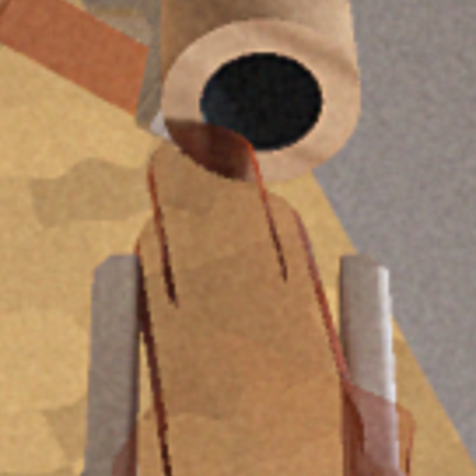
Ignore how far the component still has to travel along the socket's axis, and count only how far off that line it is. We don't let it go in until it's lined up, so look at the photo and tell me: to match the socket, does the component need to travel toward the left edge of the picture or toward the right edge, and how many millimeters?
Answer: Toward the right edge, 5.0 mm
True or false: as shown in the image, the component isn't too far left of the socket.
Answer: False
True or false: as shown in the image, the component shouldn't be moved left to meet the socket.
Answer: True
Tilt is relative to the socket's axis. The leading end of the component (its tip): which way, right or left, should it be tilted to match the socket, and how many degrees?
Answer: Right, 6°
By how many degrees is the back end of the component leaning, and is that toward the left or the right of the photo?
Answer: 6°, toward the right.
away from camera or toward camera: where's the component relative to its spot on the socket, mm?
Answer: away from camera, 5.8 mm
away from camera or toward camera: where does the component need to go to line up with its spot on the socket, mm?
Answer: toward camera, 5.8 mm
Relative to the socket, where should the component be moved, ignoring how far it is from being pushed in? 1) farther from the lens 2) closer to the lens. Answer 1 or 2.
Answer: 2
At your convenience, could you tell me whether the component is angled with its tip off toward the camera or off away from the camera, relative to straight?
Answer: Away
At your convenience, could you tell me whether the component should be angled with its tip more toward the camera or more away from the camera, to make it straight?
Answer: Toward
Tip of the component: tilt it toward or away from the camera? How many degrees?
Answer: Toward, 7°
